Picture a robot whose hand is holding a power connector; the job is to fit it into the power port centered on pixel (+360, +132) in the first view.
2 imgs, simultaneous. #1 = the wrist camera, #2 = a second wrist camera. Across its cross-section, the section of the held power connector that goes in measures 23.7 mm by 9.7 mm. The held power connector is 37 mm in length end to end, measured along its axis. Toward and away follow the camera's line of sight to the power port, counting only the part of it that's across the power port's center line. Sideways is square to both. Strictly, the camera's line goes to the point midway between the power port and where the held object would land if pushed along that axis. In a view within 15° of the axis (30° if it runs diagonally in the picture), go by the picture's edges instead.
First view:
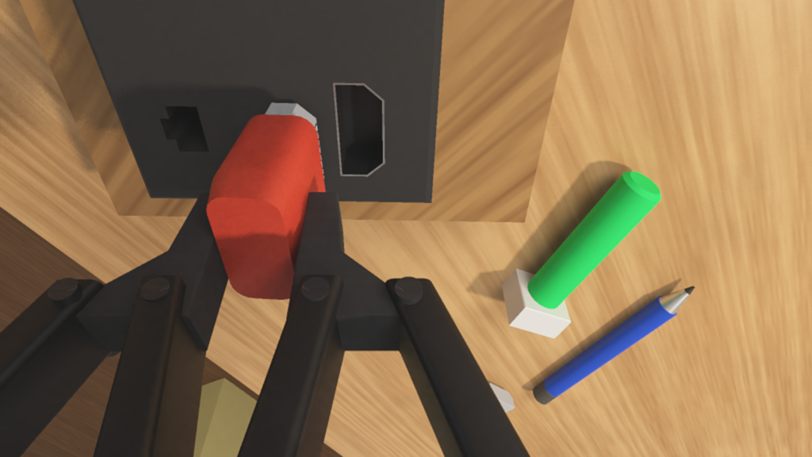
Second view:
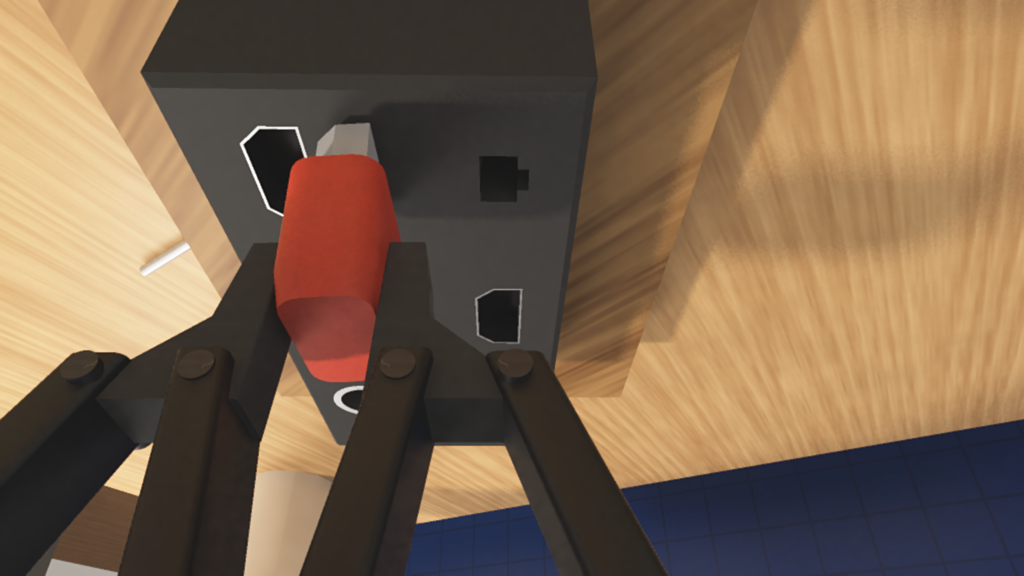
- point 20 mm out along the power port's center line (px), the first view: (353, 182)
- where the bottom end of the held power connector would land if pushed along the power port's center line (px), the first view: (301, 143)
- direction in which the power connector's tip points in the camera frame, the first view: [0.08, -0.65, 0.76]
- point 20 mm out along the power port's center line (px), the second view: (261, 259)
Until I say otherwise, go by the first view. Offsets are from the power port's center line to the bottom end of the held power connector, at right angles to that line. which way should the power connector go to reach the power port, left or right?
right
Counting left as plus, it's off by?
13.1 mm
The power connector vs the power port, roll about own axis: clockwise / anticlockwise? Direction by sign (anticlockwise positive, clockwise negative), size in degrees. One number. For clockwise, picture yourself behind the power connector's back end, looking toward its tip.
+1
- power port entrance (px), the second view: (284, 178)
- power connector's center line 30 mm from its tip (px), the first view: (265, 229)
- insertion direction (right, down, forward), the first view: [0.01, -0.66, 0.75]
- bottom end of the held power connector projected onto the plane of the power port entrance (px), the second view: (356, 165)
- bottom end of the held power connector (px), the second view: (355, 173)
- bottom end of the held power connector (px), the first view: (300, 148)
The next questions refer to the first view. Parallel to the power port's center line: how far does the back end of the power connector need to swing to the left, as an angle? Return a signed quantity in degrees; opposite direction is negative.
-4
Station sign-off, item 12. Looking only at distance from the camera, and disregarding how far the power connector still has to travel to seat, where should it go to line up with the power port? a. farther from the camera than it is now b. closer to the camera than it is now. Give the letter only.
b
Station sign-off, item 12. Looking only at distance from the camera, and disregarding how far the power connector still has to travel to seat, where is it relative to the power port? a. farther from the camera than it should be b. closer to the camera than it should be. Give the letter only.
a
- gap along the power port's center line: 1.9 mm
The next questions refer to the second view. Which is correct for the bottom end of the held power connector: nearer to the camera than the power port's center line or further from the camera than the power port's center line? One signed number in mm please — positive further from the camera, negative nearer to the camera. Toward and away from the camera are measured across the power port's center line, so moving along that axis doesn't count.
-8.5
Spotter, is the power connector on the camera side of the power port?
Yes
